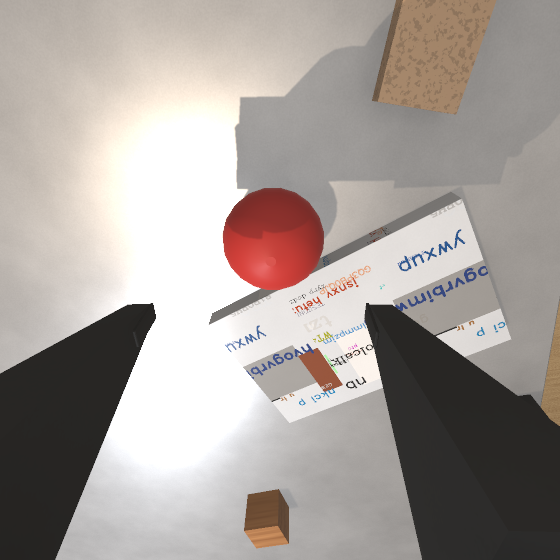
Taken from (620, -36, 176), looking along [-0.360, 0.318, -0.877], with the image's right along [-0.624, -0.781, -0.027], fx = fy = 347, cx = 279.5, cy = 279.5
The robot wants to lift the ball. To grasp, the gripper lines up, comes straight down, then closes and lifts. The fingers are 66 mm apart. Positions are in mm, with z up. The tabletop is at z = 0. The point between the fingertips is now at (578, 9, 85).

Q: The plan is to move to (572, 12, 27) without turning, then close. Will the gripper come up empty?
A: No.
